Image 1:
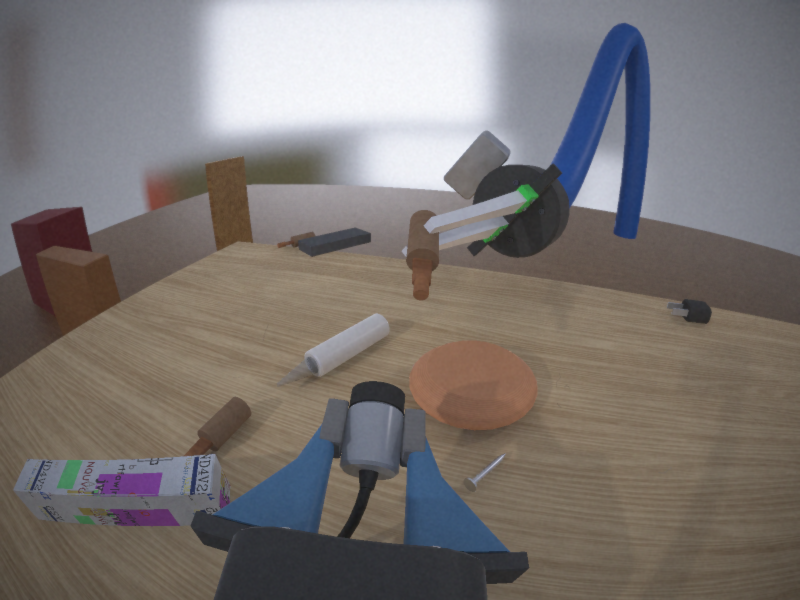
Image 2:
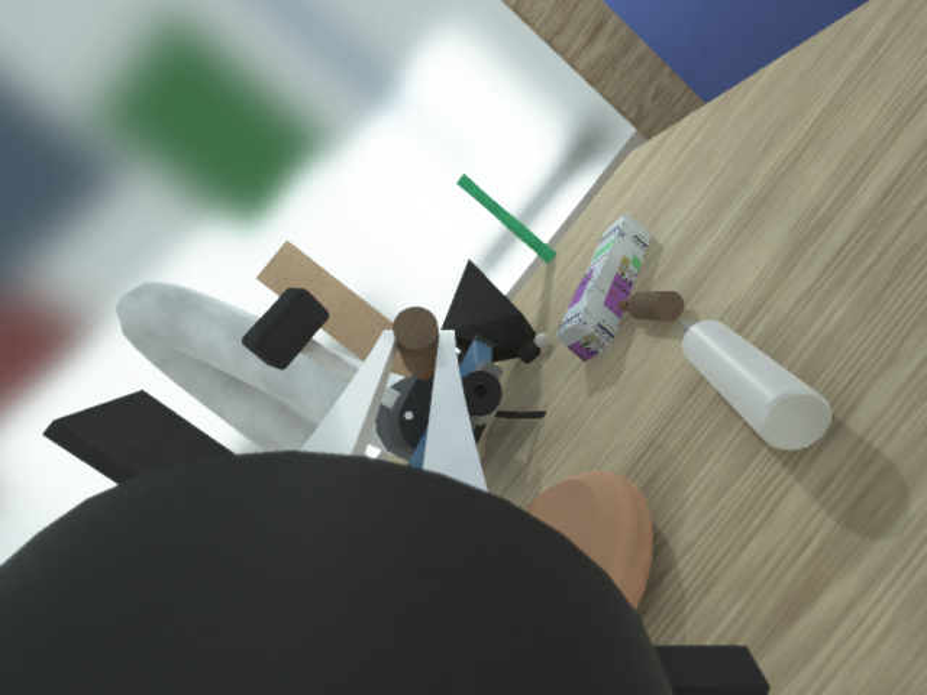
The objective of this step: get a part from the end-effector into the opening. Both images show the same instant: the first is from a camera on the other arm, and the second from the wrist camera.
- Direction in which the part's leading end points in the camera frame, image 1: [-0.08, 0.72, -0.68]
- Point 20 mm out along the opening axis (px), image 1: [383, 352]
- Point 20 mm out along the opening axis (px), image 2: [482, 380]
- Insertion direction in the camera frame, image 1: [-0.08, 0.72, -0.68]
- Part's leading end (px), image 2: [425, 372]
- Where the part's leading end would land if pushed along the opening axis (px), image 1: [416, 369]
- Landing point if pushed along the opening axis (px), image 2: [429, 393]
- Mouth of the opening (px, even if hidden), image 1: [378, 394]
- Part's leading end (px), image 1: [420, 295]
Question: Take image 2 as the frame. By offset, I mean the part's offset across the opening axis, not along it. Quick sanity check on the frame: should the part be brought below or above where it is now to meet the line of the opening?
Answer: Above
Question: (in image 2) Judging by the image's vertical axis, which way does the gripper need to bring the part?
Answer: Up
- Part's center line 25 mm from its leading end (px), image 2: [421, 353]
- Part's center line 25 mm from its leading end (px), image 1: [422, 254]
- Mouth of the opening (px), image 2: [480, 391]
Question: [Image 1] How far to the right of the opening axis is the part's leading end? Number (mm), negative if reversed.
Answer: 13
